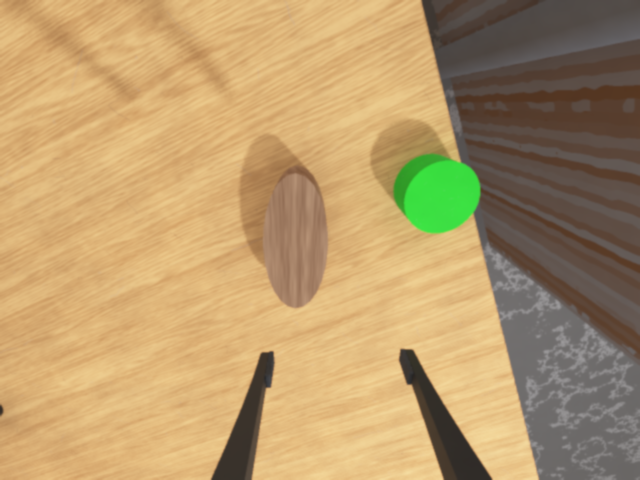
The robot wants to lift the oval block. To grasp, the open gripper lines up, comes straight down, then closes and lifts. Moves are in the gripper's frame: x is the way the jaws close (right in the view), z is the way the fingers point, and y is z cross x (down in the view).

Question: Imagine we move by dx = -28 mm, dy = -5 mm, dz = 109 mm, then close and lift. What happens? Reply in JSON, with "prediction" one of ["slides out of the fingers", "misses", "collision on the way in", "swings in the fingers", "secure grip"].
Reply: {"prediction": "misses"}

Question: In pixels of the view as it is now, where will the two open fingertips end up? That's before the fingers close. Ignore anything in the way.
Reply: (255, 249) and (330, 248)

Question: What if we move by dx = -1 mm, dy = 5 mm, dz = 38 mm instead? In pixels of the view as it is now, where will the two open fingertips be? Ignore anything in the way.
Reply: (281, 315) and (380, 313)

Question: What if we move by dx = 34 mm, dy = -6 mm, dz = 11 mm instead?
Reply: (342, 329) and (460, 327)

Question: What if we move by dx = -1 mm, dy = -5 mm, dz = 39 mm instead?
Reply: (279, 300) and (381, 298)

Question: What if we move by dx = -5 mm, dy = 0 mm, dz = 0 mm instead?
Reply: (263, 356) and (388, 354)
